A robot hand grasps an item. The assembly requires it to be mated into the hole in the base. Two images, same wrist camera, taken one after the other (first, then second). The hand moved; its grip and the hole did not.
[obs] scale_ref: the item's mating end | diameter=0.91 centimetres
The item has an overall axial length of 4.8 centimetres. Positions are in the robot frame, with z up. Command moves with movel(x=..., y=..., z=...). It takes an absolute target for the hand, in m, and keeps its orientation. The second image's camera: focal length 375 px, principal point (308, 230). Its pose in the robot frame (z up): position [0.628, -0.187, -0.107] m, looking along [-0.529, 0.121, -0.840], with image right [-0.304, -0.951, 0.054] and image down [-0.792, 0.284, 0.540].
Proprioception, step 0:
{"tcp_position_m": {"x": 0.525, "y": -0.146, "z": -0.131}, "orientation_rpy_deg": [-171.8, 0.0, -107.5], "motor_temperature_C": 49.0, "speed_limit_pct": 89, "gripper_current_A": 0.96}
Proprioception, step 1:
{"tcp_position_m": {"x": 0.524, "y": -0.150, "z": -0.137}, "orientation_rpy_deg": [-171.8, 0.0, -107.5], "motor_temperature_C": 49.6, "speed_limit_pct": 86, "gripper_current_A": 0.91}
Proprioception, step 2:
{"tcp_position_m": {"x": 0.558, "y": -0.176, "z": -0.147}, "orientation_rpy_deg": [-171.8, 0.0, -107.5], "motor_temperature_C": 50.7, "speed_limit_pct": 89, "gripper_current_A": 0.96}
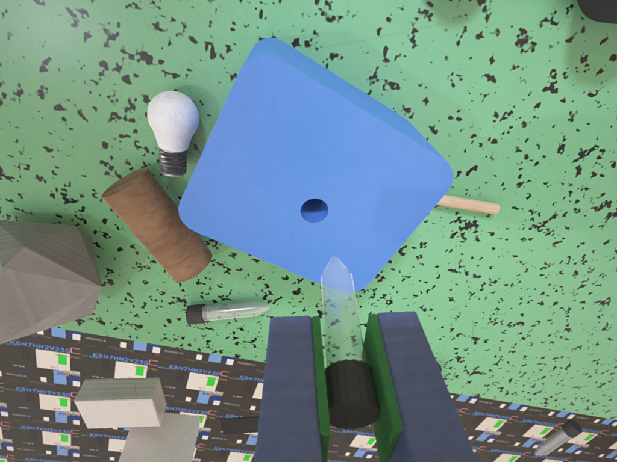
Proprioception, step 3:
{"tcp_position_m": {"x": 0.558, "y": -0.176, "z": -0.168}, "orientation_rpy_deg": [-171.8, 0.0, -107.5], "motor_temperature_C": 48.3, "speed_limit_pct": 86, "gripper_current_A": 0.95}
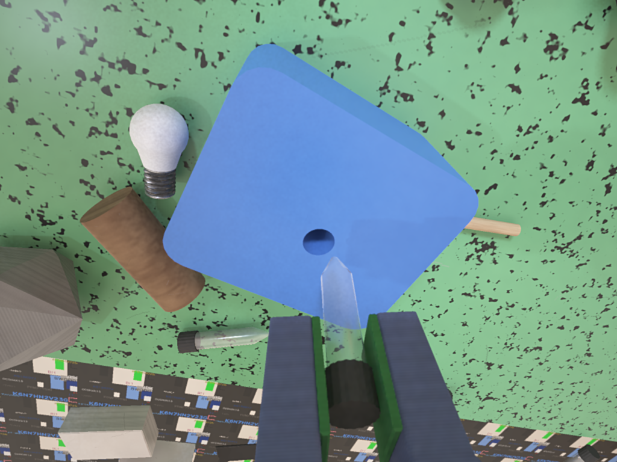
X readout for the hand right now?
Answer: 0.558 m

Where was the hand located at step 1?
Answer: {"x": 0.524, "y": -0.150, "z": -0.137}

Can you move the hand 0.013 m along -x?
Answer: movel(x=0.545, y=-0.176, z=-0.168)
